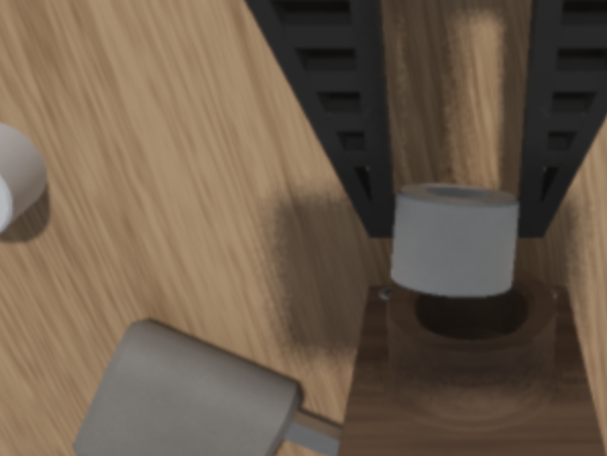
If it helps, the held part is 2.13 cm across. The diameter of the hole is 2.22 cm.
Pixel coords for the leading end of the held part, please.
(451, 279)
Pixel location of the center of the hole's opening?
(471, 301)
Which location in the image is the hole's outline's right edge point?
(529, 301)
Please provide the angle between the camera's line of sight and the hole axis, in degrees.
56.2°
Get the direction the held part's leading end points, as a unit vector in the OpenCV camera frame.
[-0.08, 0.98, 0.19]
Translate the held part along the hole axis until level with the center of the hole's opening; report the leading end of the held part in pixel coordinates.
(451, 325)
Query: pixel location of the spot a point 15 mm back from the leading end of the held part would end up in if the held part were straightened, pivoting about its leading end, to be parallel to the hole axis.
(451, 203)
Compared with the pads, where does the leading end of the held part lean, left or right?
left
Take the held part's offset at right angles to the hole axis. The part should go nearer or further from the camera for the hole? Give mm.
Further, 7.8 mm.
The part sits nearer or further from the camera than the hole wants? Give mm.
Nearer, 7.8 mm.
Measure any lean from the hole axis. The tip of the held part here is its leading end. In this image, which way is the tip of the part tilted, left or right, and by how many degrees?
Left, 4.5 degrees
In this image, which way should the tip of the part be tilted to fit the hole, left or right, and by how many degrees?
Right, 4.5 degrees
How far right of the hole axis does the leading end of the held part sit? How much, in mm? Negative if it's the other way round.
-3.7
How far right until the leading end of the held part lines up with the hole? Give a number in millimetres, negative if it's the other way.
3.7
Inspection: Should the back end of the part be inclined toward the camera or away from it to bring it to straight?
The back end should be inclined 17.2° toward the camera.
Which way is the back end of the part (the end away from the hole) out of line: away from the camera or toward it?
Away from the camera
